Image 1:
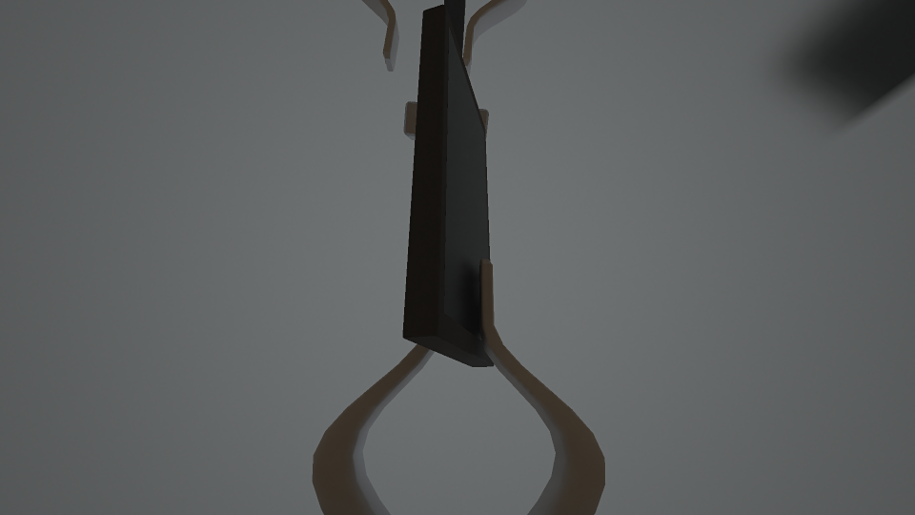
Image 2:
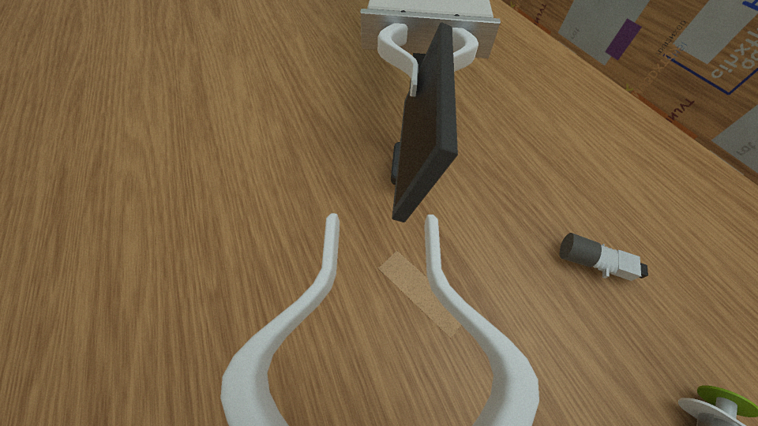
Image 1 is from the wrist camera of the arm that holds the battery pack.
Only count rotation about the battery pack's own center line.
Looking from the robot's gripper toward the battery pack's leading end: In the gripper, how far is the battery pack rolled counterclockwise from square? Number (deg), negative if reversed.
17

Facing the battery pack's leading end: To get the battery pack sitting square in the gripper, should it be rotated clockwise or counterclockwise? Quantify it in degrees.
17° counterclockwise

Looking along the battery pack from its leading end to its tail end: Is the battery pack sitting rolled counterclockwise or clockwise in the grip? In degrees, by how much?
17° clockwise

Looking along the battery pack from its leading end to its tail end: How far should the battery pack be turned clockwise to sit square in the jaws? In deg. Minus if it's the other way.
-17
